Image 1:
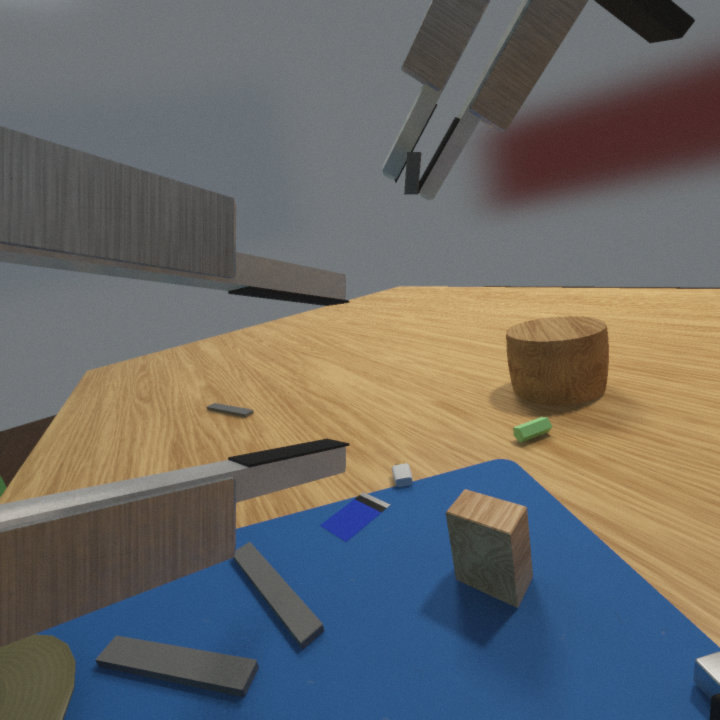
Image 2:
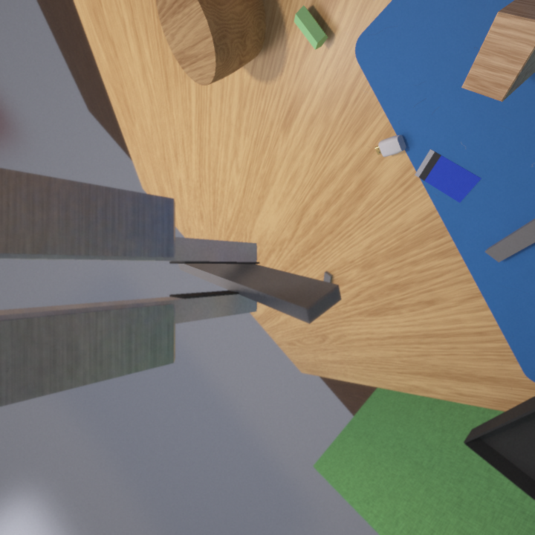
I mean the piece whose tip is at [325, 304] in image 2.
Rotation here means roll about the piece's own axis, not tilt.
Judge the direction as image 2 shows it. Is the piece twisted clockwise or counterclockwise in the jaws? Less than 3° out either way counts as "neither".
counterclockwise
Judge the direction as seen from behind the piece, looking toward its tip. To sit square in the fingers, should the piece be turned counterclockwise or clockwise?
counterclockwise
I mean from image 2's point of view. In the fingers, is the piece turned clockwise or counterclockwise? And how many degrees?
counterclockwise, 25°
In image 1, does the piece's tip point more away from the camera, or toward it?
toward
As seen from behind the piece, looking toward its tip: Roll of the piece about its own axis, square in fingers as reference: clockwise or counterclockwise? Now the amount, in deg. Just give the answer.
clockwise, 25°
